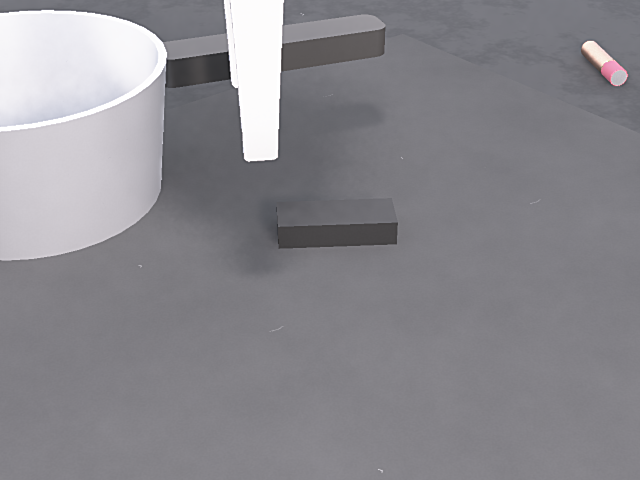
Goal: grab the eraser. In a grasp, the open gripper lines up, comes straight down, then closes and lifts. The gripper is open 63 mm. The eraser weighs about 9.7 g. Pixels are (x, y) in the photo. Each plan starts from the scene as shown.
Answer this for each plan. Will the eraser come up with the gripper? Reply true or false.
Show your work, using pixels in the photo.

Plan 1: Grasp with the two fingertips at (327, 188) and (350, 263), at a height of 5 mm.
Way in: clear.
The fingers overlap it by 6 mm from their tips.
Width at the pads: 21 mm
Once gripped, the pads press on it head-on.
Weight: about 9.7 g
Center of mass: (336, 223), 1 mm horizontally from the middle of where it's gripped
The pads can hold that.
Answer: true

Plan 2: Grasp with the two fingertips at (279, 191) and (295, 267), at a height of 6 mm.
Way in: clear.
The fingers overlap it by 5 mm from their tips.
Width at the pads: 20 mm
Once gripped, the pads press on it head-on.
Weight: about 9.7 g
Center of mass: (336, 223), 22 mm horizontally from the middle of where it's gripped
The pads can hold that.
Answer: true

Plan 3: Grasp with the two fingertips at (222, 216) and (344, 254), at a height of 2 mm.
Way in: clear.
The fingers overlap it by 9 mm from their tips.
They meet a corner or a slope.
That's too steep for friction to hold.
Answer: false

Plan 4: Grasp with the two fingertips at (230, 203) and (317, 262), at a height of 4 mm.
Way in: clear.
The fingers overlap it by 7 mm from their tips.
They meet a corner or a slope.
That's too steep for friction to hold.
Answer: false

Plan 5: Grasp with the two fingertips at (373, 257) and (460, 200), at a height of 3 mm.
Way in: clear.
The fingers overlap it by 8 mm from their tips.
They only catch its edge, so the first finger pushes it aside.
Answer: false

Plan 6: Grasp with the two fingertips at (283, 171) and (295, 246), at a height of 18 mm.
Way in: clear.
Between the pads: nothing. They close 6 mm short of it.
Answer: false

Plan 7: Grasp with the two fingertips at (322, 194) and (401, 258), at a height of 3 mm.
Way in: clear.
The fingers overlap it by 8 mm from their tips.
Width at the pads: 28 mm
Once gripped, the pads press on it head-on.
Weight: about 9.7 g
Center of mass: (336, 223), 12 mm horizontally from the middle of where it's gripped
The pads can hold that.
Answer: true

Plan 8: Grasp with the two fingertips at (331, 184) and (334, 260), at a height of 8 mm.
Way in: clear.
The fingers overlap it by 3 mm from their tips.
Width at the pads: 20 mm
Once gripped, the pads press on it head-on.
Weight: about 9.7 g
Center of mass: (336, 223), 1 mm horizontally from the middle of where it's gripped
The pads can hold that.
Answer: true
